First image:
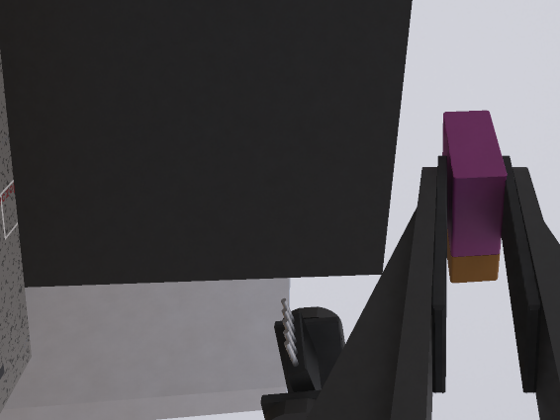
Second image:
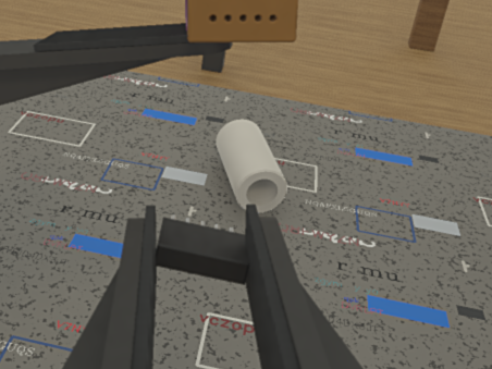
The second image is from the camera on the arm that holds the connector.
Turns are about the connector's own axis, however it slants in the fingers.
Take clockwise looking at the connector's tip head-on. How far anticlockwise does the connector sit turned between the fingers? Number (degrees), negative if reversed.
12

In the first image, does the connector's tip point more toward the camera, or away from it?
toward

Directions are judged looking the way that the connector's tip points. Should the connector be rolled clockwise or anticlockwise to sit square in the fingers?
anticlockwise

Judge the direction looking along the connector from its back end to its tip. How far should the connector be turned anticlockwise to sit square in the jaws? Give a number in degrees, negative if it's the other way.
12

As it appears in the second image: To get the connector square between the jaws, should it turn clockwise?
no
